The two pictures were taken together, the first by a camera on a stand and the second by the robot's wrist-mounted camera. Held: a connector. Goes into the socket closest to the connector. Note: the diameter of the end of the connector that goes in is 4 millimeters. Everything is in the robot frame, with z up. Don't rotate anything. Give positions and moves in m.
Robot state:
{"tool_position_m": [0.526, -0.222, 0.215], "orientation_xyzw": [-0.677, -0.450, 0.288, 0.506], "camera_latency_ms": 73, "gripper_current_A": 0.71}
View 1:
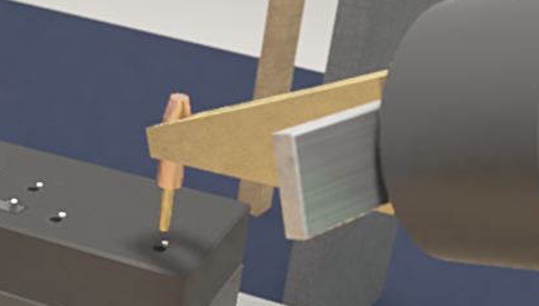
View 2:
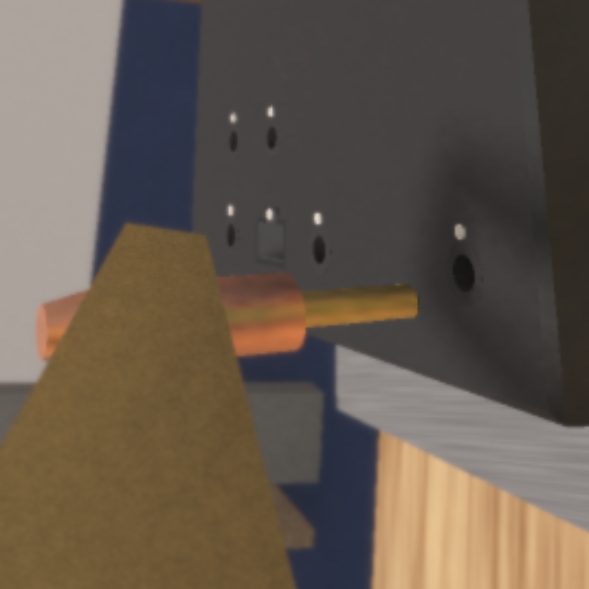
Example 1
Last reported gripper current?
0.71 A
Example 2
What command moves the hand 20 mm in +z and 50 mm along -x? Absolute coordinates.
[0.476, -0.222, 0.235]
